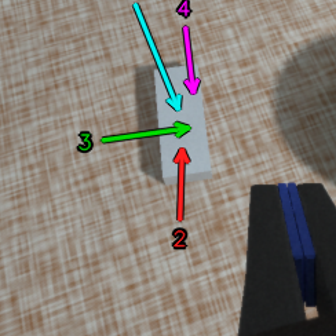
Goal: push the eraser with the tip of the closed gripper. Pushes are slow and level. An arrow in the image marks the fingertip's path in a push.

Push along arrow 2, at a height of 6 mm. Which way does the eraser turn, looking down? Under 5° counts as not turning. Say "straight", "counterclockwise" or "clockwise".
straight
